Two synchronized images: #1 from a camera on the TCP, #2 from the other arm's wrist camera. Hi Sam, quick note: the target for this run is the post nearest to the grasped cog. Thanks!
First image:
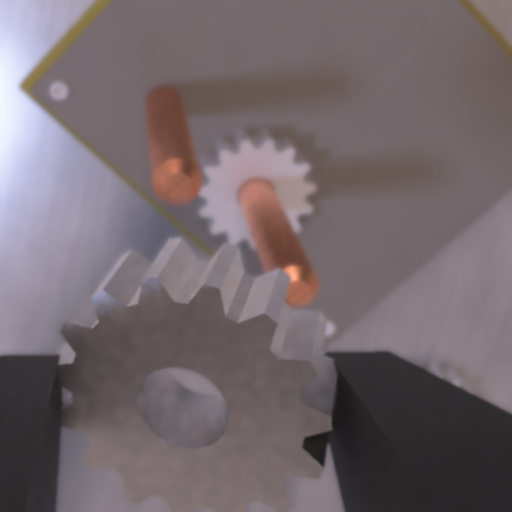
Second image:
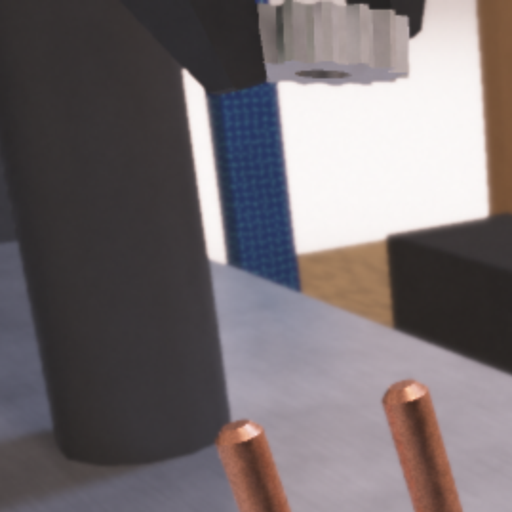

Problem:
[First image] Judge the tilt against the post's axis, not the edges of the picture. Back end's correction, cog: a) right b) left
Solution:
a
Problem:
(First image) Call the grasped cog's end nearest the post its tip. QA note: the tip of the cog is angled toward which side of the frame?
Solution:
Right
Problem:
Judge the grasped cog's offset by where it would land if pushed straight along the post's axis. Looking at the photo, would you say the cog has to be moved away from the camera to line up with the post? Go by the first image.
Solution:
Yes
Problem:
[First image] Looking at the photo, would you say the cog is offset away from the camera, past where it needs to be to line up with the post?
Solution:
No
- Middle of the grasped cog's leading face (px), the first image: (203, 357)
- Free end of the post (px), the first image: (178, 185)
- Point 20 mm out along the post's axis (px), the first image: (186, 231)
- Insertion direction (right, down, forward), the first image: [0.00, -0.32, 0.95]
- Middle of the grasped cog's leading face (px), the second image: (323, 74)
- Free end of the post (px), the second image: (402, 384)
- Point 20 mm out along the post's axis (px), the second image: (373, 284)
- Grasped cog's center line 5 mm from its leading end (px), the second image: (322, 44)
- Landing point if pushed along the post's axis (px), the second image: (411, 383)
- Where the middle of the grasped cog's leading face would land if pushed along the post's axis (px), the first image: (173, 176)
